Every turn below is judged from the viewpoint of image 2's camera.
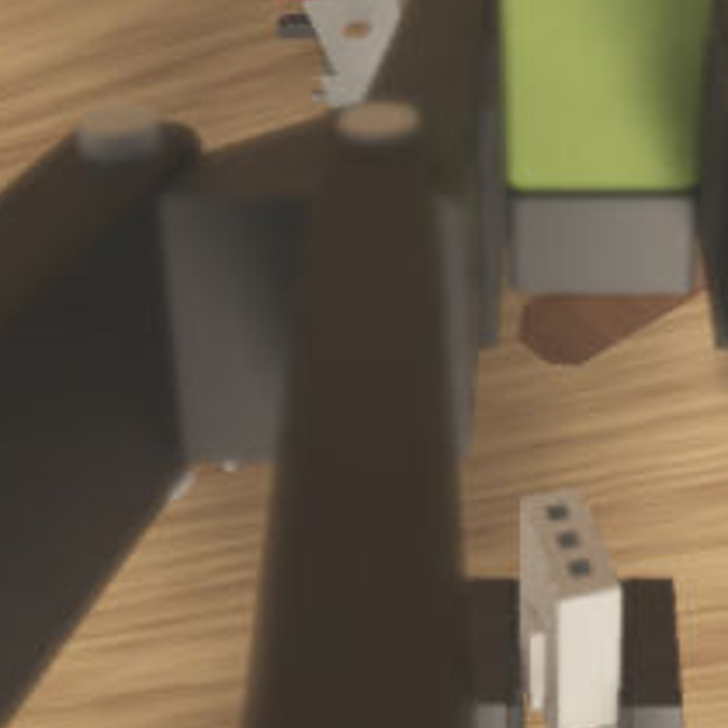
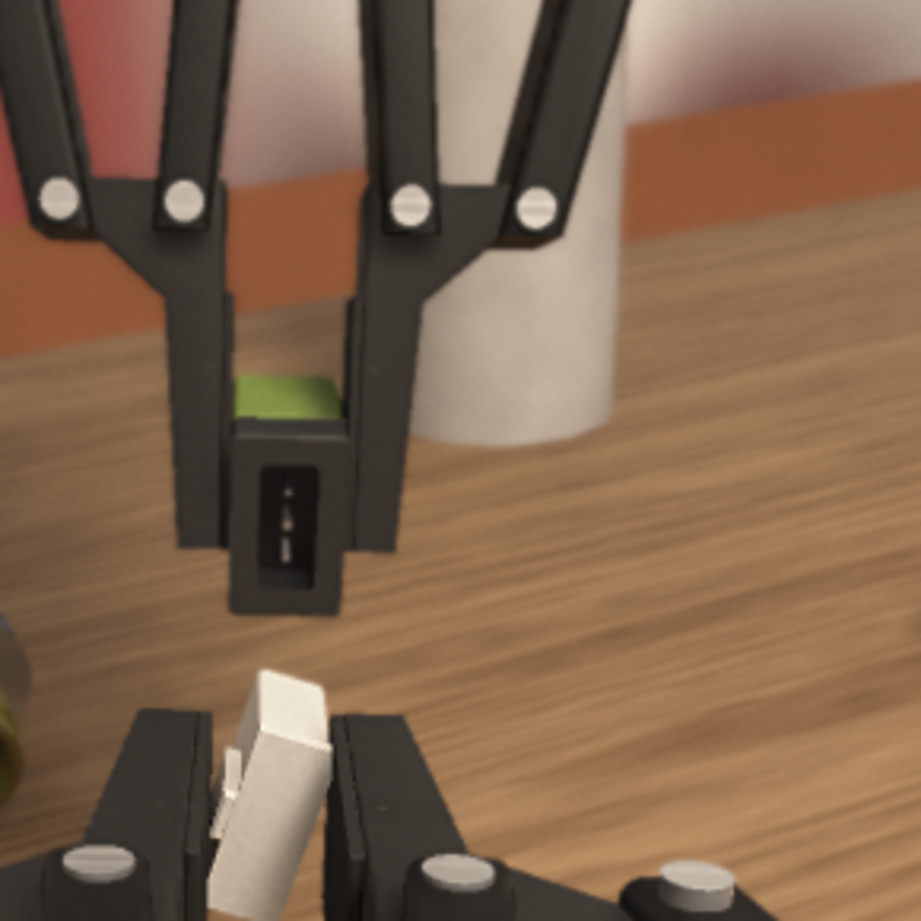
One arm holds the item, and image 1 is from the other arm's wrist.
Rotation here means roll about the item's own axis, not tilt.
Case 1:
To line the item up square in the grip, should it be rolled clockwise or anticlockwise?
Anticlockwise
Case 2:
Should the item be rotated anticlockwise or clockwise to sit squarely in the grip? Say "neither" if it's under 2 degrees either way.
Anticlockwise
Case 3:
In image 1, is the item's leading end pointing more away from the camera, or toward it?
Toward
